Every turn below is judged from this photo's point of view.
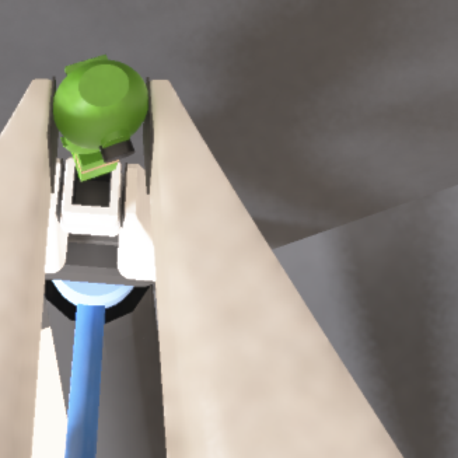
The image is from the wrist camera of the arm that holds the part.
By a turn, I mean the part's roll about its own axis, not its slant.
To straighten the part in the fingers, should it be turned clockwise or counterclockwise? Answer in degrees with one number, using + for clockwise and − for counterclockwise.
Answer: 20
